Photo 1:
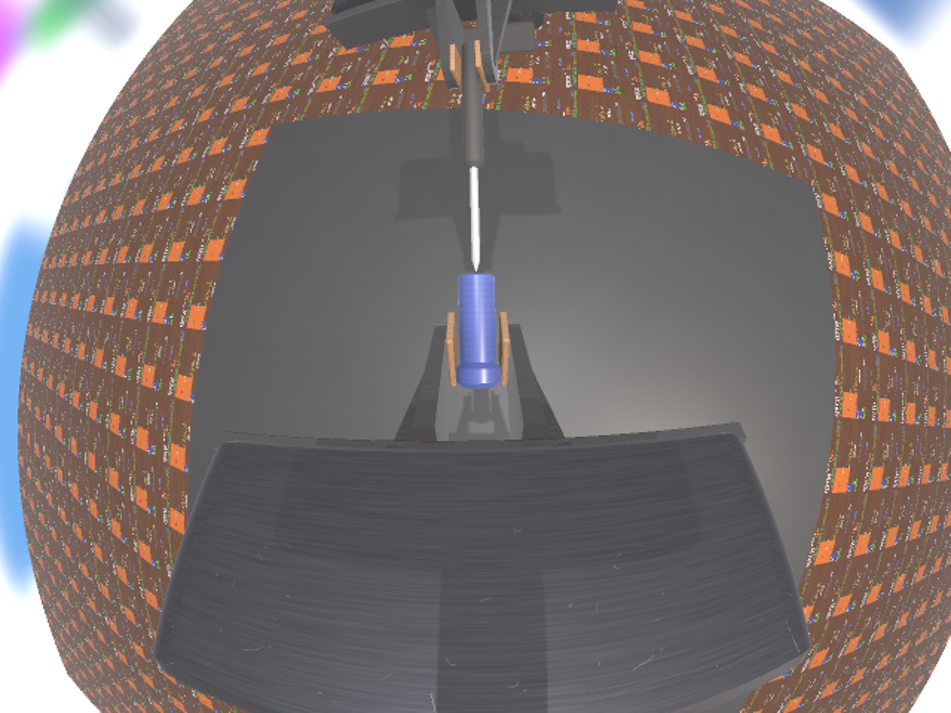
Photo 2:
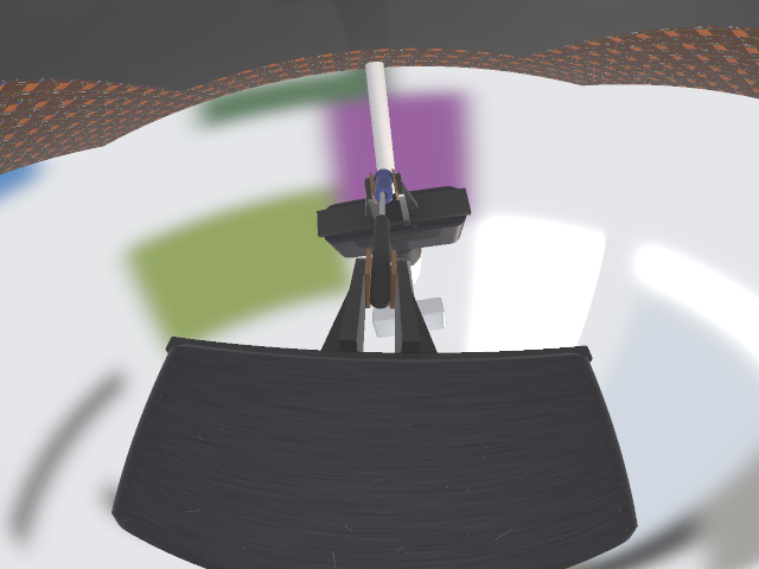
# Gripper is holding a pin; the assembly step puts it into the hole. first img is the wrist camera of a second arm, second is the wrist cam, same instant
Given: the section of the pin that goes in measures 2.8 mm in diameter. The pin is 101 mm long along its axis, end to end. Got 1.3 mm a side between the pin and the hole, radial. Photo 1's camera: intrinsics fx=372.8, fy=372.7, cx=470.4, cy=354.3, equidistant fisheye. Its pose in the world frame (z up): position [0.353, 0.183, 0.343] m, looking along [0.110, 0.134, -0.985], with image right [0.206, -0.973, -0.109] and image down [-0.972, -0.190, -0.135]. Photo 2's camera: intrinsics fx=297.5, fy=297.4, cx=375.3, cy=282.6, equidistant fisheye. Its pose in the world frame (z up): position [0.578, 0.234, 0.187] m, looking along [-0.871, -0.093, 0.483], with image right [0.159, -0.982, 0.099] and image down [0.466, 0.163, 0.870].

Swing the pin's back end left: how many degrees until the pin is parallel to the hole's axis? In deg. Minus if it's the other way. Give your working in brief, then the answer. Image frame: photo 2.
Tip at (382, 191)
50 mm back along its center line: (381, 231)
If it were straight, that would be at (381, 231)
The difference has a component of 0.0 px left
At about 2.06 px/mm, that's 0.0 / 2.06 = 0.0 mm
Its back end leans asin(0.0 / 50) = 0° that way
Final answer: 0

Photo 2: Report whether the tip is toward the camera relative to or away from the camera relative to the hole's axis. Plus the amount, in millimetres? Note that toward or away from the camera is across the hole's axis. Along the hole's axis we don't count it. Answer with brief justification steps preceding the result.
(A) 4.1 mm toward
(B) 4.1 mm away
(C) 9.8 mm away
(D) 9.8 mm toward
Photo 2: tip at (382, 191), hole at (383, 195)
Photo 1: tip at (476, 271), hole at (476, 276)
Let g be the gap along the axis, d the offset away from photo 2's camera, and s the offset to the right in photo 2
s ≈ -0.8 mm
In photo 2 it looks -2.9 mm out along the axis: 0.4 g + 0.92 d = -2.9
In photo 1 it looks 1.5 mm out along the axis: 0.99 g + 0.15 d + 0.03 s = 1.5
Solving: g = 2.2 mm, d = -4.1 mm
Final answer: A

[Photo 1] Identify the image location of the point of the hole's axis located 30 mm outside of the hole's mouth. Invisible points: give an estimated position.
(474, 189)

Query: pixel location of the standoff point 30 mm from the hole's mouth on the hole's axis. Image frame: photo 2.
(383, 217)

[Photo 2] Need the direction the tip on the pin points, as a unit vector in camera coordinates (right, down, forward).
[0.03, -0.65, 0.76]

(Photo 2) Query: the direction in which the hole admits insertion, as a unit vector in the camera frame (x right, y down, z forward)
[0.03, -0.65, 0.76]

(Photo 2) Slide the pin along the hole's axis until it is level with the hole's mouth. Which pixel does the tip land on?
(382, 190)

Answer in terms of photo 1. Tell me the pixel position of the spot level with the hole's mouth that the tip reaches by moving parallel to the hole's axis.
(476, 277)
